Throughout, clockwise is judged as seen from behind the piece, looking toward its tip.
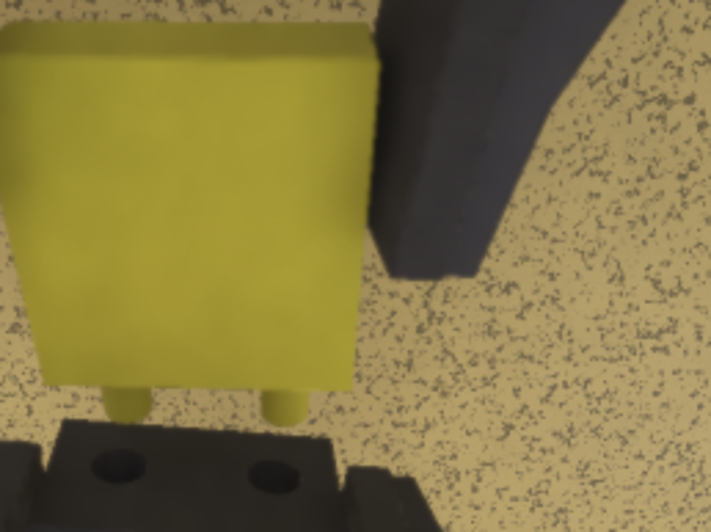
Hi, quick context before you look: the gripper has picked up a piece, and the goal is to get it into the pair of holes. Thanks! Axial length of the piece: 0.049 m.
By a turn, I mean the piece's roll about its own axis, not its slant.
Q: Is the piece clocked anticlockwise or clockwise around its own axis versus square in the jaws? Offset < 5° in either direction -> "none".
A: Clockwise

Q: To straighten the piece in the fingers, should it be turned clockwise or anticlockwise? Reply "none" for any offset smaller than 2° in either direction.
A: Anticlockwise
